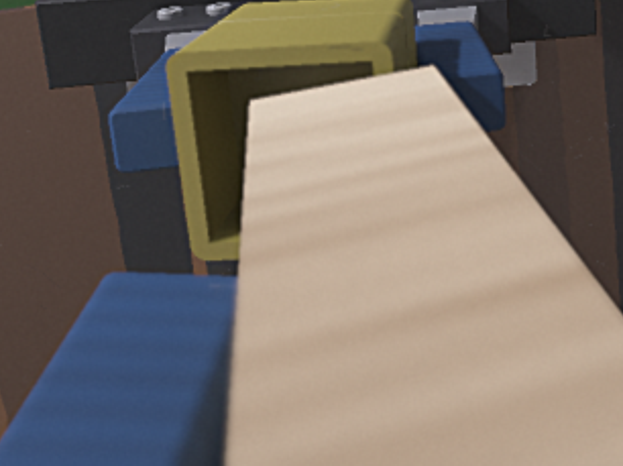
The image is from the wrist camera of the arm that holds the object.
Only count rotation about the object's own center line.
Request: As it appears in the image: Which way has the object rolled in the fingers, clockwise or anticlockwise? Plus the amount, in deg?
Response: 9 degrees anticlockwise
